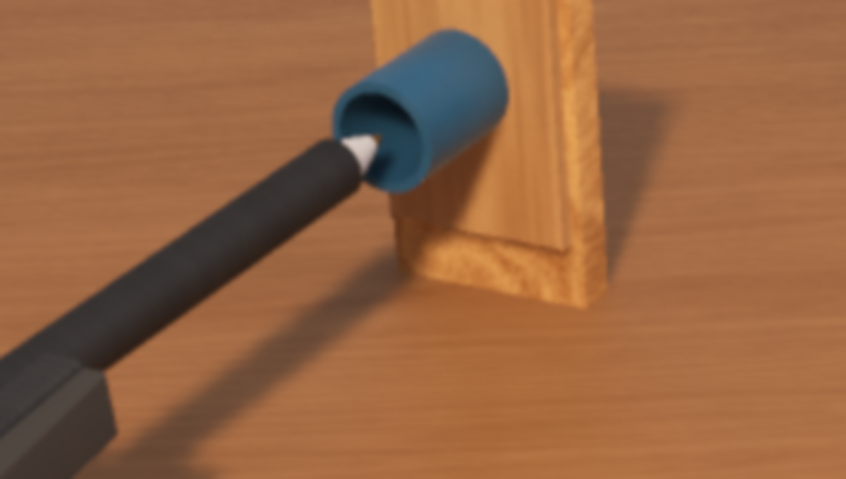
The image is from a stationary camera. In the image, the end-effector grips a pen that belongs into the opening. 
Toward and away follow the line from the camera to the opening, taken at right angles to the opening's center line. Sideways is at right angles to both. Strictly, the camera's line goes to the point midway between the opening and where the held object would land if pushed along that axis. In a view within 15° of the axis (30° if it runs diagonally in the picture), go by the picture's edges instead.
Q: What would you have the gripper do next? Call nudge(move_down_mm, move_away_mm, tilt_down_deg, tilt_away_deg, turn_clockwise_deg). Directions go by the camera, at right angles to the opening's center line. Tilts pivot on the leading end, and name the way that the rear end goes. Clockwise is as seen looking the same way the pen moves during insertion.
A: nudge(0.2, -0.3, 0, 0, 0)
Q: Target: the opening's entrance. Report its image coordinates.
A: [381, 138]
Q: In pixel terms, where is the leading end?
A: [379, 138]
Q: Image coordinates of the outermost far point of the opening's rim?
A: [351, 159]
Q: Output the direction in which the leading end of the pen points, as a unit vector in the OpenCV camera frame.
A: [0.49, -0.46, 0.74]
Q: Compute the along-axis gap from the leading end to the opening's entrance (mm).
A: 0 mm
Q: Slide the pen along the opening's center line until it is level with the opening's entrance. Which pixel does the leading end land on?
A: [379, 137]
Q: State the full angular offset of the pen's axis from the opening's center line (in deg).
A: 0°
